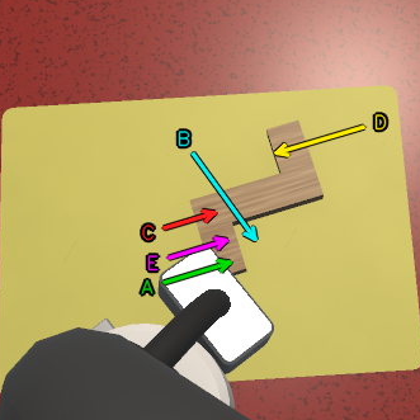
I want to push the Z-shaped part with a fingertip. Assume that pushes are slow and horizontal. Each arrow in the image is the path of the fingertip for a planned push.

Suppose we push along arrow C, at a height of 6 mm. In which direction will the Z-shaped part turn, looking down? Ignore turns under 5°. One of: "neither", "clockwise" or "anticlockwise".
neither
